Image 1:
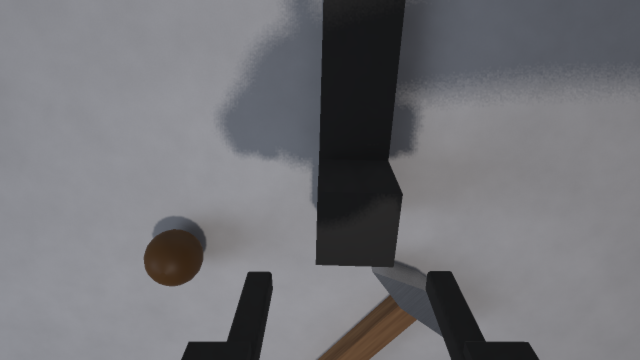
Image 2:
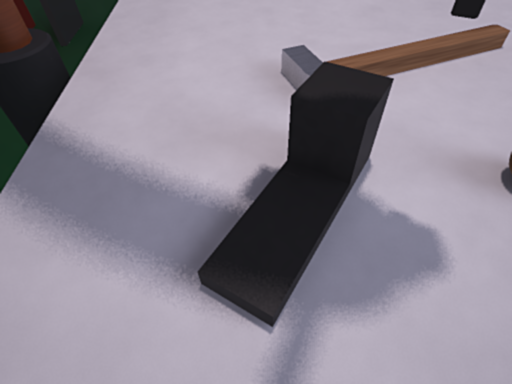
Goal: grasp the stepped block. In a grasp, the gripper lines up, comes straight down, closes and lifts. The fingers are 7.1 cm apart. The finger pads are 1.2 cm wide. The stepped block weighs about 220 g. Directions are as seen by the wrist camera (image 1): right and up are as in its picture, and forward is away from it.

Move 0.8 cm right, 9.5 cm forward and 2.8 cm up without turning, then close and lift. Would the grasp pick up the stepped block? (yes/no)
yes
